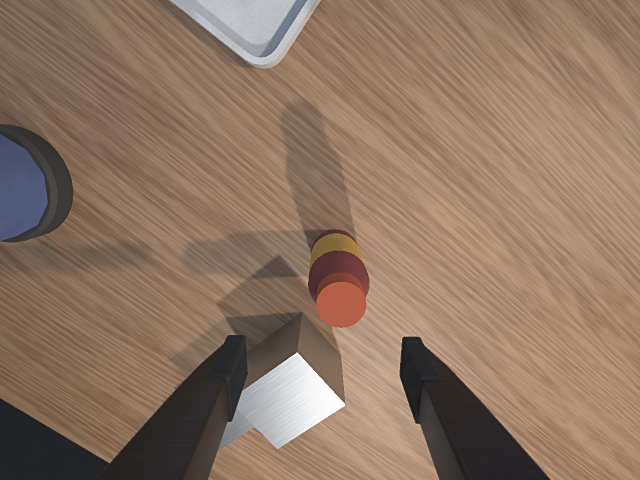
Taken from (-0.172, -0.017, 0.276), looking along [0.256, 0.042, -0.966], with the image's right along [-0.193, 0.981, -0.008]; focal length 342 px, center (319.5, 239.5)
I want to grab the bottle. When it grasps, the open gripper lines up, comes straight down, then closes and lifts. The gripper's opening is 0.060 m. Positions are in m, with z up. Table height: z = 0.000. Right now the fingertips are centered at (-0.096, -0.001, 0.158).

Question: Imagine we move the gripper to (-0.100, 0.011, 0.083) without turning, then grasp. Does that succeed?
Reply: Yes

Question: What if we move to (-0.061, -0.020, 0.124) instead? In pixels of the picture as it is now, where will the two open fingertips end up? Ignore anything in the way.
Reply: (215, 366) and (332, 368)

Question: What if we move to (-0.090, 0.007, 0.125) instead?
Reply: (277, 328) and (399, 329)

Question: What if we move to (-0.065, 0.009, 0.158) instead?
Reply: (261, 421) and (405, 423)

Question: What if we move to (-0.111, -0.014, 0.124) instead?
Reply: (239, 280) and (365, 281)

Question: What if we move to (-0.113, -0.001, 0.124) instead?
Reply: (267, 282) and (393, 283)

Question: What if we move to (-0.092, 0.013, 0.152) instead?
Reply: (282, 360) and (427, 361)

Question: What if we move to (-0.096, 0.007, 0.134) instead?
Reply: (275, 327) and (406, 329)
